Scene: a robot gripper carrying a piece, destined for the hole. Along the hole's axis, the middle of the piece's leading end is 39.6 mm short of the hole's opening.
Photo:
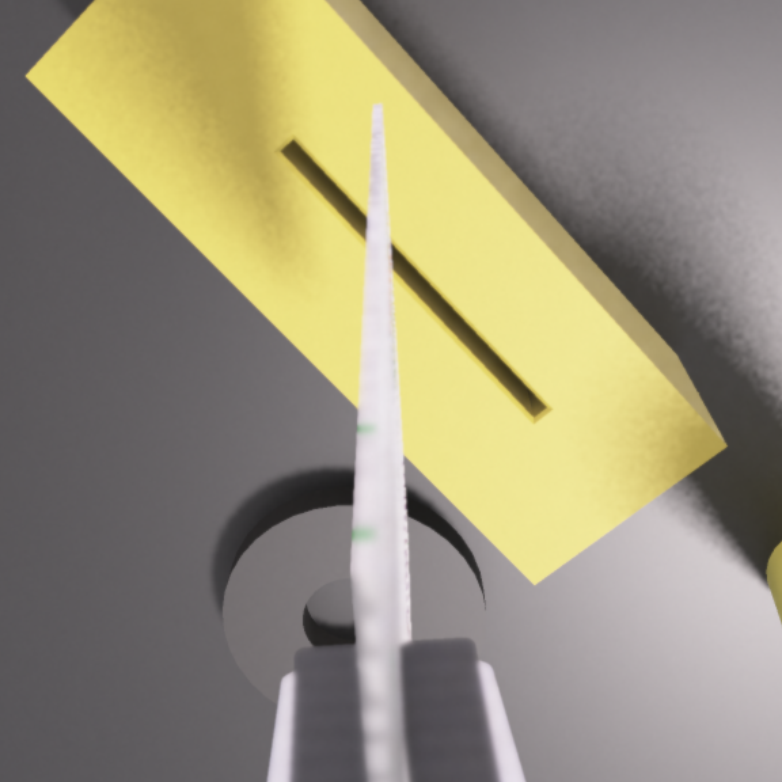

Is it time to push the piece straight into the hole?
No. Tilt the piece's back end 3 degrees towards the camera, pivoting on its tip. Turn it 39 degrees counterclockwise, as seen from its back end. Shift the piece 3 mm right and 6 mm away from the camera. Then push it straight in.
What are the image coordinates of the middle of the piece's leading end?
x=392, y=339
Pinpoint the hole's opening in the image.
x=418, y=285
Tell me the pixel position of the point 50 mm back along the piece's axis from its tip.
x=394, y=597
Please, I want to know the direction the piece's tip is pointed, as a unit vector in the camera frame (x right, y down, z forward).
[0.06, -0.44, 0.89]
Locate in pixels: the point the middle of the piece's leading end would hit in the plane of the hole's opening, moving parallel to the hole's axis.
x=396, y=243
